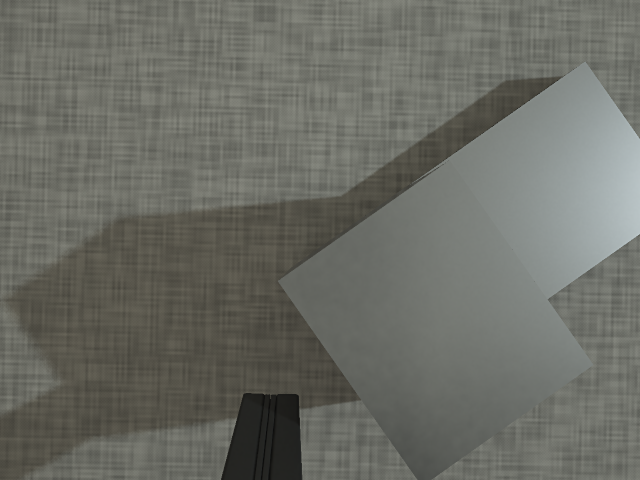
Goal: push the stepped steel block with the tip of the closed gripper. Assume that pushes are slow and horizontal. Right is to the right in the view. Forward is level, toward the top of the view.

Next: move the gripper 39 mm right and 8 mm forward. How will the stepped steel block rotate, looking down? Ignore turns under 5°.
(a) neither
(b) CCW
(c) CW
b
